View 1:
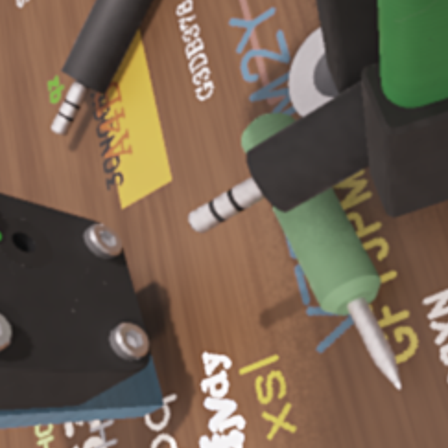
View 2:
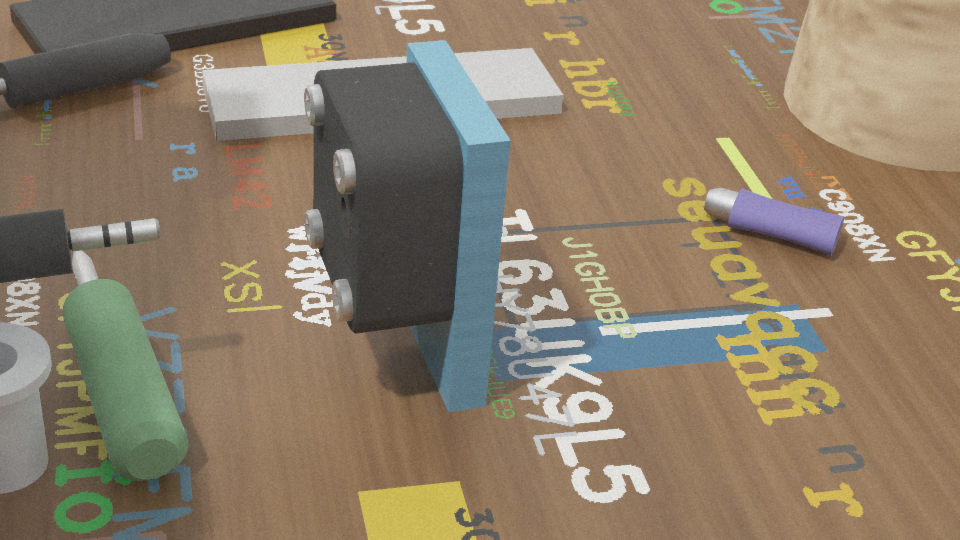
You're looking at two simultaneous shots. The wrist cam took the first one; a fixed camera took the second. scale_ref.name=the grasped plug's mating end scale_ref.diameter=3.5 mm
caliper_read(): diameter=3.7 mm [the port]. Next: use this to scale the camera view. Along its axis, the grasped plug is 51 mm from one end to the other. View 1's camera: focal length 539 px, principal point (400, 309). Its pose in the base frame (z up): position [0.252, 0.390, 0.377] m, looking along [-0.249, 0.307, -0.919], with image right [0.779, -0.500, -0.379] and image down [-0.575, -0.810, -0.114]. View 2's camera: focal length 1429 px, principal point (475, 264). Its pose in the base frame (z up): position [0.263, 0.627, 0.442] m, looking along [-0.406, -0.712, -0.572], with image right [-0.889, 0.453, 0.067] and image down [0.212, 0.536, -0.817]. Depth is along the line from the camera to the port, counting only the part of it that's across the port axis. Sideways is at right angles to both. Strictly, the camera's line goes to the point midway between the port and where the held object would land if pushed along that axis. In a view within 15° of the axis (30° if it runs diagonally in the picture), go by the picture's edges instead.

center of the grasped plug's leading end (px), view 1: (195, 224)
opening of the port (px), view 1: (23, 242)
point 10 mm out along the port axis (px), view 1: (65, 212)
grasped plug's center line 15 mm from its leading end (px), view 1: (274, 177)
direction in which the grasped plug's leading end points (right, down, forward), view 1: [-0.87, 0.41, 0.27]
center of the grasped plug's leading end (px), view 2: (159, 228)
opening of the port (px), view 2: (344, 208)
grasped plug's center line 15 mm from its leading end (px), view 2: (61, 241)
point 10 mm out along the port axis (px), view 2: (280, 215)
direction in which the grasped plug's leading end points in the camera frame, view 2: [0.96, -0.14, 0.24]
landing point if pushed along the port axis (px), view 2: (329, 209)
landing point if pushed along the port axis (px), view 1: (74, 303)
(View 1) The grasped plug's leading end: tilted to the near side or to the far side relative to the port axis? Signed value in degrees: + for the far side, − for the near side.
-1
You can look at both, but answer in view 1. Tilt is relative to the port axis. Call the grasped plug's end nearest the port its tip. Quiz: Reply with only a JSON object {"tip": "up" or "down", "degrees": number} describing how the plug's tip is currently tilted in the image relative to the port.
{"tip": "up", "degrees": 2}
